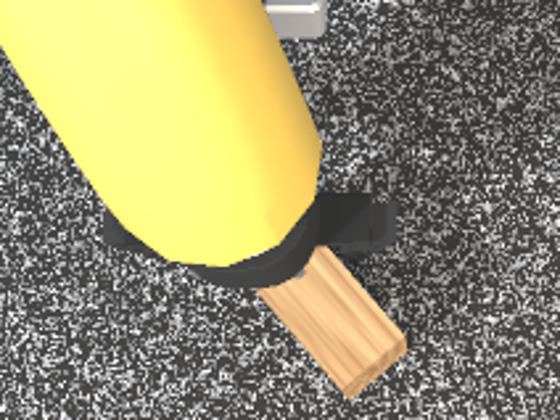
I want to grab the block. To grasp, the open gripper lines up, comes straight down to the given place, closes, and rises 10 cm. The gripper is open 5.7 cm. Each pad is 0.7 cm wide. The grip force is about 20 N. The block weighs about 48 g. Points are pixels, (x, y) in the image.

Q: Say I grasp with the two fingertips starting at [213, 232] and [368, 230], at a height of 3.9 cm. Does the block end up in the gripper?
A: No
